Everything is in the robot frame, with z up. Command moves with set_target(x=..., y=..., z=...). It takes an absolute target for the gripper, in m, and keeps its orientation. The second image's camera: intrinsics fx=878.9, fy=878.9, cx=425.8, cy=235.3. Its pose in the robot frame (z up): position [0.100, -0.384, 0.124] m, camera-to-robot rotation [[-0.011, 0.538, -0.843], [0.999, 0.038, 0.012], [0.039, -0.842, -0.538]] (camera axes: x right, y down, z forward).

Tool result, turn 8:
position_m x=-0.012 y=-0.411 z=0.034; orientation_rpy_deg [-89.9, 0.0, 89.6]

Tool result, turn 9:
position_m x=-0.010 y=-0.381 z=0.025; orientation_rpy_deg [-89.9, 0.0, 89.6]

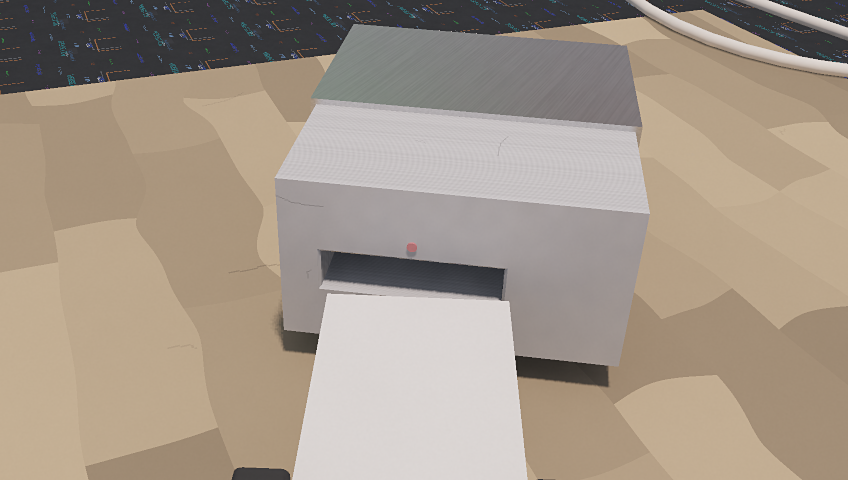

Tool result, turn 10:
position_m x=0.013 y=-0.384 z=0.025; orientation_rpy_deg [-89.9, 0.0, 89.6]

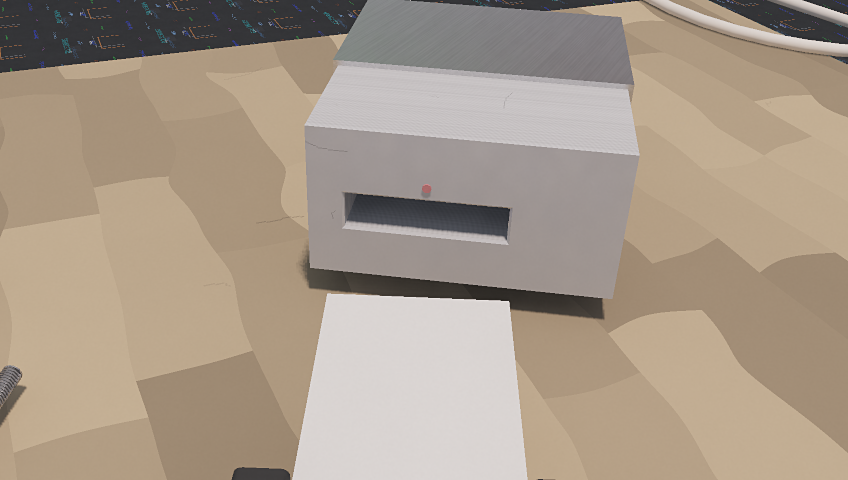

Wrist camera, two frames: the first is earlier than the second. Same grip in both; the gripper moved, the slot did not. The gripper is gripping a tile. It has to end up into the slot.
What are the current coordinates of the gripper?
x=0.013 y=-0.384 z=0.025
